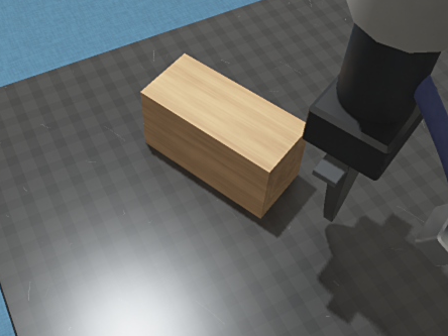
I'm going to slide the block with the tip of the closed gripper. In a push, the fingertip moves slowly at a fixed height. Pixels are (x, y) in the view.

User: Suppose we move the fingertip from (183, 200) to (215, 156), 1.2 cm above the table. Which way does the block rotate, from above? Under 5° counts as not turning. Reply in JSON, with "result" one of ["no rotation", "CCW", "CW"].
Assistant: {"result": "no rotation"}
